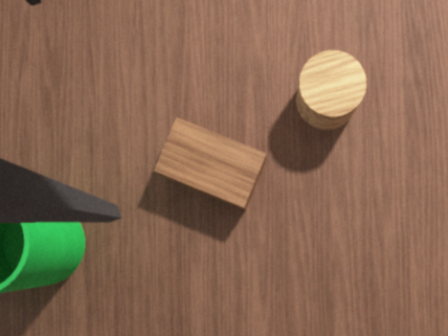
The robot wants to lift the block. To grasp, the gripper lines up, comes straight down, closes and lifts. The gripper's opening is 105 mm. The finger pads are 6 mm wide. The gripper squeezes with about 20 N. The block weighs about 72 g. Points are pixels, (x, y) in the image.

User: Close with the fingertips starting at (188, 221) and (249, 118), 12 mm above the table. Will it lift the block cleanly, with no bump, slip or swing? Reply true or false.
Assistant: true
